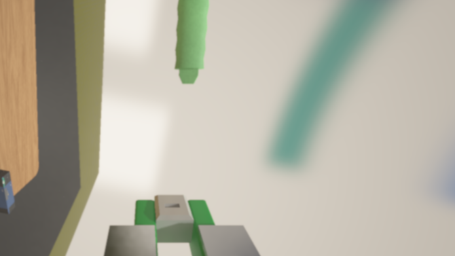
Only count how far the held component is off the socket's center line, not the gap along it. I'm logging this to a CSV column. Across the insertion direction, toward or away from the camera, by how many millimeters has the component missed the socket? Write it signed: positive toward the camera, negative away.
3
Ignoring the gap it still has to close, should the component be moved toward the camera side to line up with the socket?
No
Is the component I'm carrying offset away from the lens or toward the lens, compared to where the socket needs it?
It's offset toward the lens.
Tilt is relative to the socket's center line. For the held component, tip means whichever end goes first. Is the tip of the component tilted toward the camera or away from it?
toward
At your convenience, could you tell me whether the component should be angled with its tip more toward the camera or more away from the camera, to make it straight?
Away
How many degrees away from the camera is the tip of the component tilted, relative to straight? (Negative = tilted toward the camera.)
-7.9°
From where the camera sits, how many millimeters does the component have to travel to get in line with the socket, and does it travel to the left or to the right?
3 mm, to the left
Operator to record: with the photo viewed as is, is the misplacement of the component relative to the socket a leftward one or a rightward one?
Rightward
